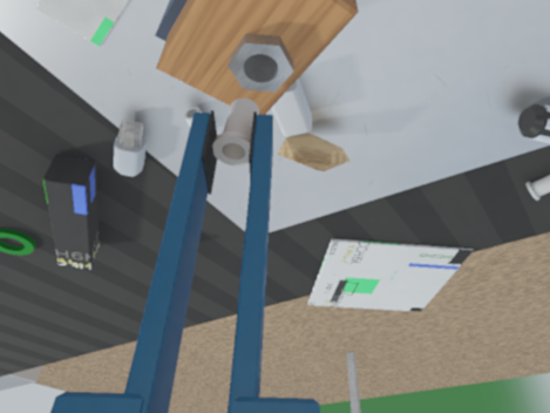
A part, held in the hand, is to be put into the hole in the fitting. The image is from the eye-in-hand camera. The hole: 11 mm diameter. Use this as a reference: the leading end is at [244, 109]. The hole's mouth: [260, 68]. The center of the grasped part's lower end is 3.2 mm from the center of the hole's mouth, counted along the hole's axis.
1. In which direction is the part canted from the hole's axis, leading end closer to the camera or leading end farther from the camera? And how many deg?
Farther, 1.2°
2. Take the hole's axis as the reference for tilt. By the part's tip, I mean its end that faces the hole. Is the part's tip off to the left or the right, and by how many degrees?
The right, 5.3°
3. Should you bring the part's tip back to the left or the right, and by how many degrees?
The left, 5.3°
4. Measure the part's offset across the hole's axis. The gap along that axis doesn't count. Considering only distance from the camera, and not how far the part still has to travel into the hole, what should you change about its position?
Move it closer to the camera
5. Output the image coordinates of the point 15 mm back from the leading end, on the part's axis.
[236, 141]
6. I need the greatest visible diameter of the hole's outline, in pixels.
35 px
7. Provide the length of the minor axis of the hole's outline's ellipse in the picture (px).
28 px
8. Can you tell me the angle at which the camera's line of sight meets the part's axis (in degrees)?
41.5°
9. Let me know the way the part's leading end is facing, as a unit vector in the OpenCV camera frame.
[0.10, -0.70, 0.71]
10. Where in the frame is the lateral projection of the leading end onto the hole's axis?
[260, 75]
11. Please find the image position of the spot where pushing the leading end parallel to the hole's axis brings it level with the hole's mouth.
[245, 103]
